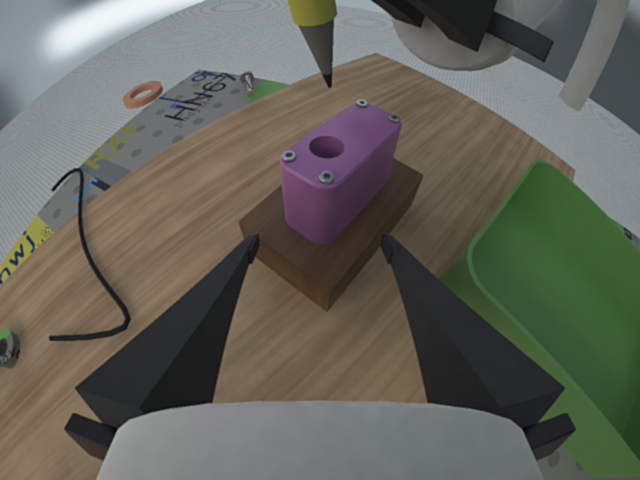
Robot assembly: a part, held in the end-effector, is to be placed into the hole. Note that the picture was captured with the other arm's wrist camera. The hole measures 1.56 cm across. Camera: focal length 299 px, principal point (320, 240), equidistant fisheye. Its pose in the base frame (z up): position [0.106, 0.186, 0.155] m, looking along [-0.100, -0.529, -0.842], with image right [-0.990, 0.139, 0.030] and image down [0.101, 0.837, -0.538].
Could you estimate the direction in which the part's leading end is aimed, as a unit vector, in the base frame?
[-0.23, -0.18, -0.96]
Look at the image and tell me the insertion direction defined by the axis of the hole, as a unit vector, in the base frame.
[0.00, 0.00, -1.00]
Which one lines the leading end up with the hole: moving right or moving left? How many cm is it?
0.0 cm
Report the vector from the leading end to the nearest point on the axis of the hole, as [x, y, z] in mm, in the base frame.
[-0.4, -0.8, 0.0]
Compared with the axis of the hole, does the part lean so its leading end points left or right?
Right
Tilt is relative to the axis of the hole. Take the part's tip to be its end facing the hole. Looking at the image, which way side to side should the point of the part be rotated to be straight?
Left
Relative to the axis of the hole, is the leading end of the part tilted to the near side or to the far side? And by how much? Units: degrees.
13 degrees to the far side
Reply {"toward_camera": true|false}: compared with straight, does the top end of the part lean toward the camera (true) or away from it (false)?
{"toward_camera": true}
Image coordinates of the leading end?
(329, 86)
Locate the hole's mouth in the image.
(326, 146)
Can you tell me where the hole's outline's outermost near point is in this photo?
(326, 158)
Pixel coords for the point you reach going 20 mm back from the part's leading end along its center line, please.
(320, 42)
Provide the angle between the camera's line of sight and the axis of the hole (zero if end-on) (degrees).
51
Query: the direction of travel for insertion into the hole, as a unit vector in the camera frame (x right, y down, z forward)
[-0.03, 0.54, 0.84]
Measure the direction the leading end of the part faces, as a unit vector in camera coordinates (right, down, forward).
[0.17, 0.34, 0.92]
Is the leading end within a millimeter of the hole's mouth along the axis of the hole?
No
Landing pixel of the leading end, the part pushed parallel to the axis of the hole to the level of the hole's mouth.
(326, 147)
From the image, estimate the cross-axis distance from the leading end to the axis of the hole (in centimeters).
0.1
